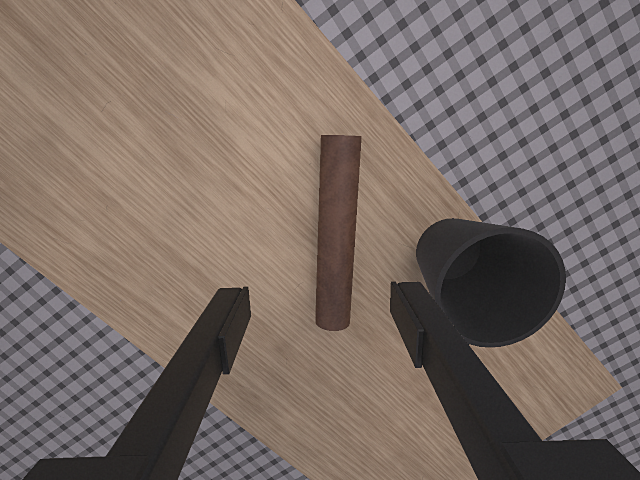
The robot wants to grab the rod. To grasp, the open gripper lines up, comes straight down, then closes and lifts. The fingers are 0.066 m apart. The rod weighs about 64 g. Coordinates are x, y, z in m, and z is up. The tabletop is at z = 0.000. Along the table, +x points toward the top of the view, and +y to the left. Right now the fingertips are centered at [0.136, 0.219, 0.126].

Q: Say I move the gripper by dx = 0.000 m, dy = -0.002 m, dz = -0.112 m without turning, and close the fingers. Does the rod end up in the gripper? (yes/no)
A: yes
